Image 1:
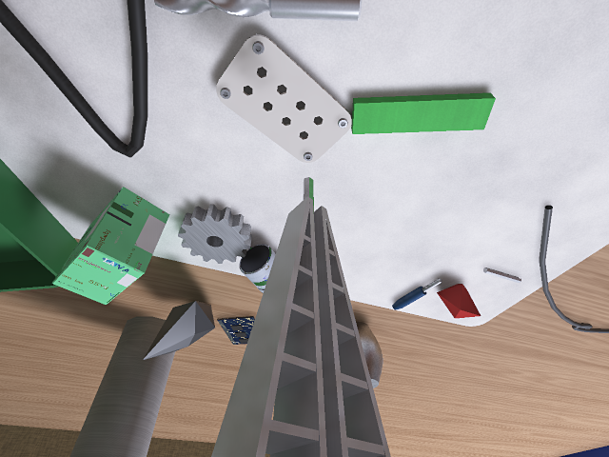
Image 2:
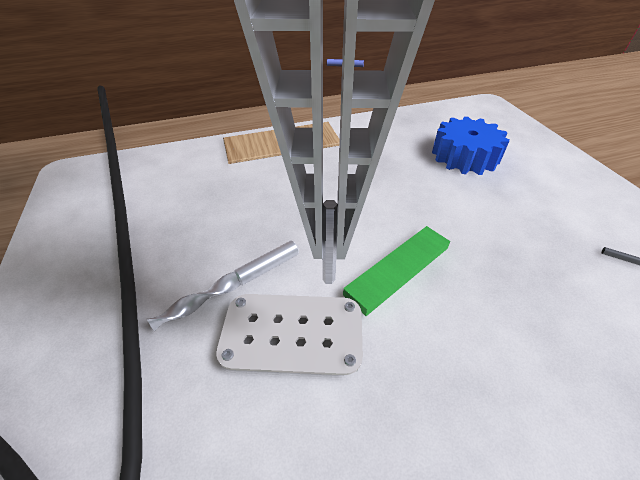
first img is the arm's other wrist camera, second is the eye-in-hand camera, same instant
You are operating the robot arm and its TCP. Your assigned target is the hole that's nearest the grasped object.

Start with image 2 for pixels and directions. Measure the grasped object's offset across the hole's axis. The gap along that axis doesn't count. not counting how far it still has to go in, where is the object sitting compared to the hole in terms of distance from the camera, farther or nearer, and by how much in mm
farther, 3.1 mm

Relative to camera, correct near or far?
Near
